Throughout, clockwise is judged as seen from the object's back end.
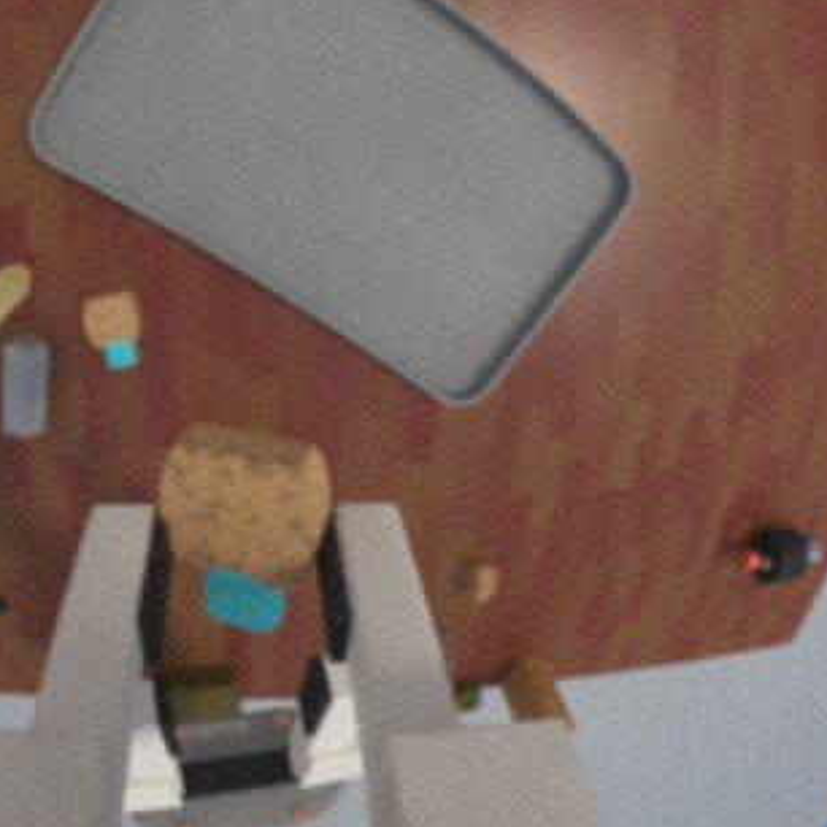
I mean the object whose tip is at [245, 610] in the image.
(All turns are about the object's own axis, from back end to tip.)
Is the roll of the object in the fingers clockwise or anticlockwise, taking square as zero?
clockwise
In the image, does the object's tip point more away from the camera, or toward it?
away
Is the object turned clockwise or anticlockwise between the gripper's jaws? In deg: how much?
21.9° clockwise
